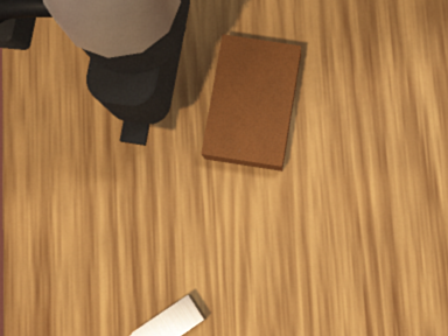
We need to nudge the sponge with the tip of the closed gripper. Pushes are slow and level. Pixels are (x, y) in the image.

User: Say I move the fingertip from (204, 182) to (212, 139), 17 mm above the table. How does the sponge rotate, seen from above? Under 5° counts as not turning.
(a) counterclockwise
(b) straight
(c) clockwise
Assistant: c
